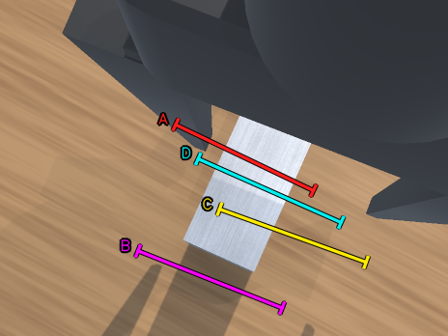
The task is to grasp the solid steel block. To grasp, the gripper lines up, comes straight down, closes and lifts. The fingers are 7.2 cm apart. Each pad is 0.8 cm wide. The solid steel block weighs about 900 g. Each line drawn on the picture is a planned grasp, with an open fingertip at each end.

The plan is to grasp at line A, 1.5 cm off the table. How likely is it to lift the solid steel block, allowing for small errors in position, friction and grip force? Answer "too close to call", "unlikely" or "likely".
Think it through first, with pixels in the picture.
Open fingertips: (175, 124) and (313, 190)
Way in: clear.
The fingers overlap it by 2.5 cm from their tips.
Width at the pads: 3.2 cm
Once gripped, the pads press on it head-on.
Weight: about 900 g
Center of mass: (258, 170), 0.3 cm horizontally from the middle of where it's gripped
The pads can hold that.
Answer: likely
